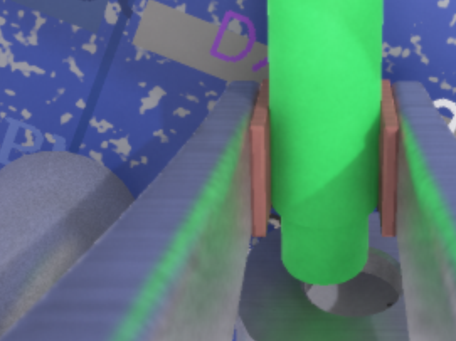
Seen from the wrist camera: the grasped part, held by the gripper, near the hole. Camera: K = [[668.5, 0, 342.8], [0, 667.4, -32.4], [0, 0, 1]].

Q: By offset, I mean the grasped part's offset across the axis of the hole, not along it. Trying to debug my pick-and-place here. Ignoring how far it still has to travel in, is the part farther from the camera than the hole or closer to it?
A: Farther
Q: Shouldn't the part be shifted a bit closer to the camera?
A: Yes
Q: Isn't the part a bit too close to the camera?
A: No
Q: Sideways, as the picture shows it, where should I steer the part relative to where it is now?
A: Further right
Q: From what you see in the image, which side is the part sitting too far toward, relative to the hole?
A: The left
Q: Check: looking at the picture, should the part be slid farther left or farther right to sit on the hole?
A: Farther right
